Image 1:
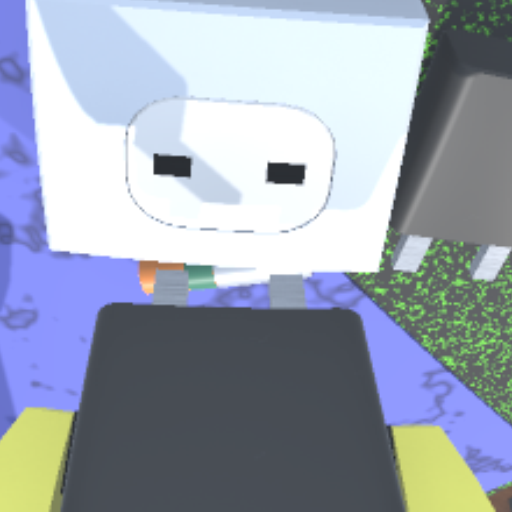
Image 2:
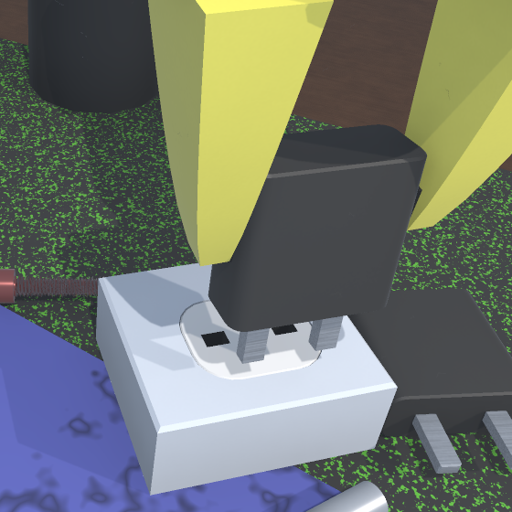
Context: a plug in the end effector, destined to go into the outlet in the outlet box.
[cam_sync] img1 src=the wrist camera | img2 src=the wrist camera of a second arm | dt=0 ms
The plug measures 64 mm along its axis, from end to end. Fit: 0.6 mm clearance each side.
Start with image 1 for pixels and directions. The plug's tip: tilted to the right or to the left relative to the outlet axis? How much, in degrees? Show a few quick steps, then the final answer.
Tip at (228, 278)
50 mm back along its center line: (232, 488)
If it were straight, that would be at (220, 503)
The difference has a component of 10.8 px to the right
At about 6.86 px/mm, that's 10.8 / 6.86 = 1.6 mm
Its rear end leans asin(1.6 / 50) = 2° that way, so its tip points to the left
Answer: left, 2°
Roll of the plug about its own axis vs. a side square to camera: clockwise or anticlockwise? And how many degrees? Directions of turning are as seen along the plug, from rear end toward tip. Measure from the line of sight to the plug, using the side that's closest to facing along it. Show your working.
Across its tip, its midline runs from (156, 275) to (301, 279)
Square to the camera, that would run from (156, 276) to (301, 277)
So it's rolled about 1° clockwise
Answer: clockwise, 1°
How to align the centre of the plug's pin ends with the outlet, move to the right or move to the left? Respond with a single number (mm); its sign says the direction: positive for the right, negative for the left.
-1.1
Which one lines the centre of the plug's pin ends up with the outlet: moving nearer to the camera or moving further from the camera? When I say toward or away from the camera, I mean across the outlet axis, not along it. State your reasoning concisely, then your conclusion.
Image 1: tip at (228, 278), outlet at (228, 170)
Image 2: tip at (286, 352), outlet at (249, 333)
Let g be the gap along the axis, d the offset away from image 1's camera, and s the offset to the right in image 1
s ≈ 1.1 mm
In image 1 it looks 21.6 mm out along the axis: 0.61 g + 0.79 d = 21.6
In image 2 it looks -2.8 mm out along the axis: 0.71 g - 0.6 d + 0.37 s = -2.8
Solving: g = 11.2 mm, d = 18.7 mm
Answer: nearer
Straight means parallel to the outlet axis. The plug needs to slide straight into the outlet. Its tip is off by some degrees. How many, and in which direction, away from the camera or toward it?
6 degrees, away from the camera.
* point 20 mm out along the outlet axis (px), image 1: (224, 240)
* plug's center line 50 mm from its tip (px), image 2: (317, 197)
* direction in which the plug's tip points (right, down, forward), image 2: [-0.02, 0.86, 0.50]
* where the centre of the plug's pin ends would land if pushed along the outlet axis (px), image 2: (279, 379)
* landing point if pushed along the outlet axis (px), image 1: (230, 239)
